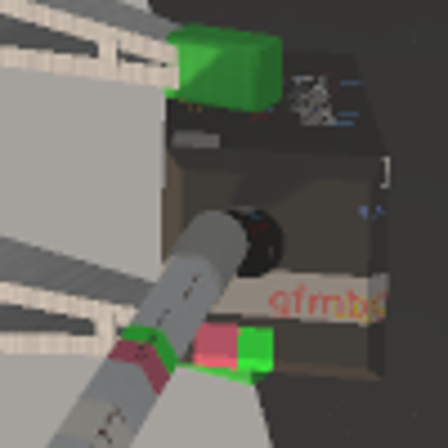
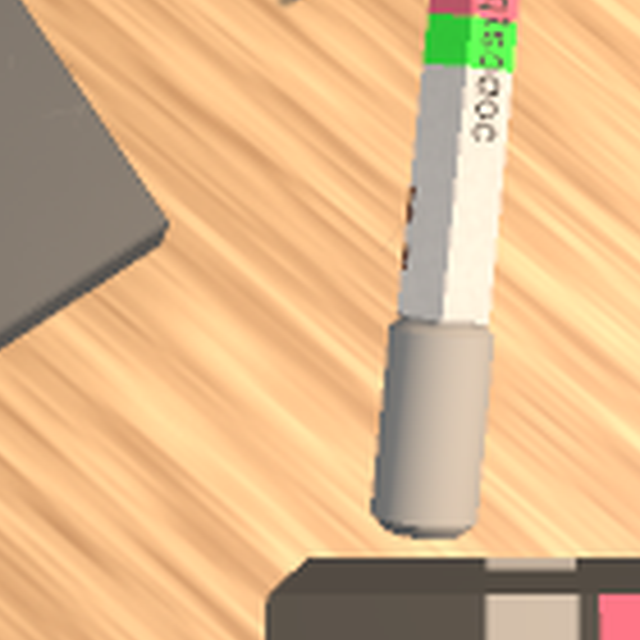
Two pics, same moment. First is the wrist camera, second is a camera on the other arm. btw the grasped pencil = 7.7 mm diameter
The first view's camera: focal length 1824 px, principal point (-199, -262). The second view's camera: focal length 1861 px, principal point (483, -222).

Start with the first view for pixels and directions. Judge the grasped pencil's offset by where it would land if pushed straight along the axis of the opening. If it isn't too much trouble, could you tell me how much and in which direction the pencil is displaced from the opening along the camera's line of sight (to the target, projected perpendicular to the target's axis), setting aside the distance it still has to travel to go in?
1.4 mm toward the camera

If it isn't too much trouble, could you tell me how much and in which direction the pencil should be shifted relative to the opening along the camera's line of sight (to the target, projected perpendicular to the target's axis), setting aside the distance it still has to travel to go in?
1.4 mm away from the camera

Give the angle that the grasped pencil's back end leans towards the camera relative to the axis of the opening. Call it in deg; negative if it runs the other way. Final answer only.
-5.0

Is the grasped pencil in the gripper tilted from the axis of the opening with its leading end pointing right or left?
right

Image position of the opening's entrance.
(247, 242)

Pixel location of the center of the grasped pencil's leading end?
(219, 236)

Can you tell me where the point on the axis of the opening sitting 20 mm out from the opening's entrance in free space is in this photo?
(251, 300)

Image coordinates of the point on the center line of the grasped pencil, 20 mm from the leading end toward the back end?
(176, 305)

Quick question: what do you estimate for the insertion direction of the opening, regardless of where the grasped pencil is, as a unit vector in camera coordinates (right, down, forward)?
[0.21, -0.07, 0.97]

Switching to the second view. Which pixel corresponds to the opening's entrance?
(439, 562)

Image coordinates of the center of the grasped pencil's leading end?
(422, 530)

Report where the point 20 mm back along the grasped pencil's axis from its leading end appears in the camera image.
(450, 242)

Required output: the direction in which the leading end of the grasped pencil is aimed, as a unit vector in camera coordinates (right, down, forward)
[-0.10, 0.98, -0.19]

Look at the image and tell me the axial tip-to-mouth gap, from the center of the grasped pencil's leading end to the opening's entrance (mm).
1.9

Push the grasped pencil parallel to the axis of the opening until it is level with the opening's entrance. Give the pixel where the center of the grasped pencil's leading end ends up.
(421, 560)

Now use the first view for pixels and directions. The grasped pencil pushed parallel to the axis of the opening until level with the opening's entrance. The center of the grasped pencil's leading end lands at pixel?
(219, 231)
